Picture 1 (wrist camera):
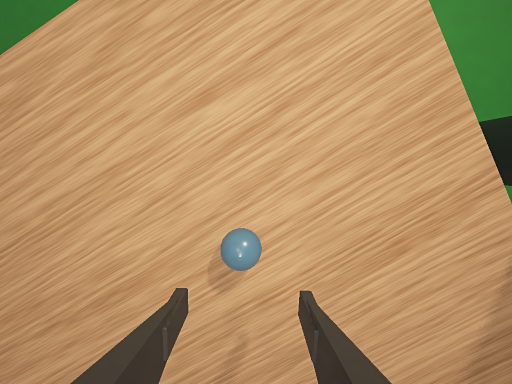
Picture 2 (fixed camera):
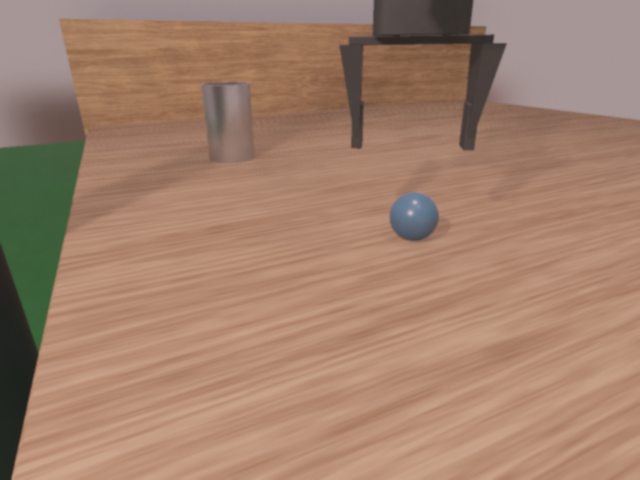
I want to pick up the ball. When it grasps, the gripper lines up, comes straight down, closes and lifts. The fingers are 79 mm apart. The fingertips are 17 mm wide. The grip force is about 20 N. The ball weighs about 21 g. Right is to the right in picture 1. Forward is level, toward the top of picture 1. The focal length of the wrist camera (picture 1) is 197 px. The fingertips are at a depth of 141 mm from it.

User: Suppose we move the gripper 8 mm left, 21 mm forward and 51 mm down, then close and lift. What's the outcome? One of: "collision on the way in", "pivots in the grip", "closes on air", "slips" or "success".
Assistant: success

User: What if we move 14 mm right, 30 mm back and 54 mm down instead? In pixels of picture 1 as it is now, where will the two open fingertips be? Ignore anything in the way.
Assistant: (220, 291) and (299, 293)

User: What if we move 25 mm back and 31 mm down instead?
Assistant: (201, 302) and (289, 304)

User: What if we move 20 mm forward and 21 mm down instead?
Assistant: (195, 260) and (293, 263)

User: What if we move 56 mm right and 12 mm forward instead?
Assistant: (266, 284) and (376, 286)

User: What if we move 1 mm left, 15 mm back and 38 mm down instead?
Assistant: (201, 287) and (287, 289)

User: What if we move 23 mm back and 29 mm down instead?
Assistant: (200, 302) and (290, 304)

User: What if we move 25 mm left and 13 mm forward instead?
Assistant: (152, 284) and (264, 286)
